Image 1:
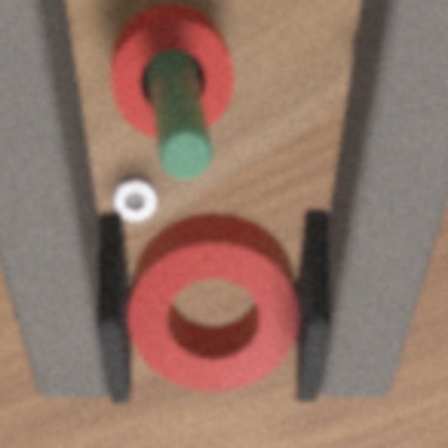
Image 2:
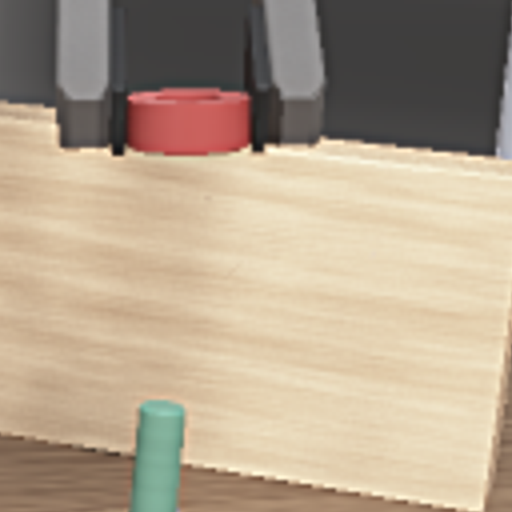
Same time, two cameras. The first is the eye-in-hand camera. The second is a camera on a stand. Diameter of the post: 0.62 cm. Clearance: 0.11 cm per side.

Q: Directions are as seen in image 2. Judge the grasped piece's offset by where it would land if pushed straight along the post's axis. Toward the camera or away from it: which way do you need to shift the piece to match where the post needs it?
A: Toward

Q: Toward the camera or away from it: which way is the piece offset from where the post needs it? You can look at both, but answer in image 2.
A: Away

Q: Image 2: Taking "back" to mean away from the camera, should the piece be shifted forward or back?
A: forward

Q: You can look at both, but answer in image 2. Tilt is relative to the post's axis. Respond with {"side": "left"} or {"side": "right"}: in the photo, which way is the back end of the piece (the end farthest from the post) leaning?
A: {"side": "left"}
